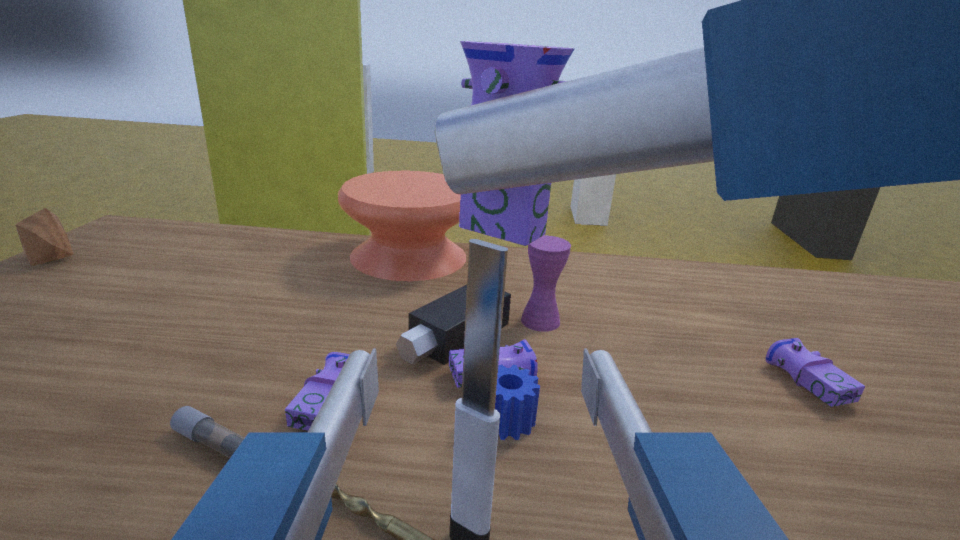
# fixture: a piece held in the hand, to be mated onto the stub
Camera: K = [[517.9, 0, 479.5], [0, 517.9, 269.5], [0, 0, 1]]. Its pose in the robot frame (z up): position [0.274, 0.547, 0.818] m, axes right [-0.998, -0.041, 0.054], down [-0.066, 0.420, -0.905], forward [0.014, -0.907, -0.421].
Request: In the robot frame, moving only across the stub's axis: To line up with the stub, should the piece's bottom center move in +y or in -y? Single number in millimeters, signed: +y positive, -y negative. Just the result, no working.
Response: -8.8
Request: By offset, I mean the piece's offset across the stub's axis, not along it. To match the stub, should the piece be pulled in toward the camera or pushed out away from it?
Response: Pushed out
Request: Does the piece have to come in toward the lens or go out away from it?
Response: out
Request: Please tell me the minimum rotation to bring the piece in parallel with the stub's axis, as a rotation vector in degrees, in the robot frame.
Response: [0, 0, 0]
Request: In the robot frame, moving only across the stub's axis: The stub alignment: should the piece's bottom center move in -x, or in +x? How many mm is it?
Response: 3.1 mm +x
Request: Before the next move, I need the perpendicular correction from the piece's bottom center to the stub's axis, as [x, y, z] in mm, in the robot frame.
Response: [3.1, -8.8, 0.0]
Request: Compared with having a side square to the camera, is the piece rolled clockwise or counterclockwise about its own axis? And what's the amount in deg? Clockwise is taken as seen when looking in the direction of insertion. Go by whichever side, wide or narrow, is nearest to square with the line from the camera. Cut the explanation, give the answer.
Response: 29° clockwise
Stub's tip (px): (488, 244)
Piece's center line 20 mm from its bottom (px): (508, 147)
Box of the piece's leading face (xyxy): [457, 217, 546, 246]
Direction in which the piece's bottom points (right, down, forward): [-0.06, 0.91, 0.42]
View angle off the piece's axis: 70°
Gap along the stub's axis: 7.3 mm
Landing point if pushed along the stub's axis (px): (499, 259)
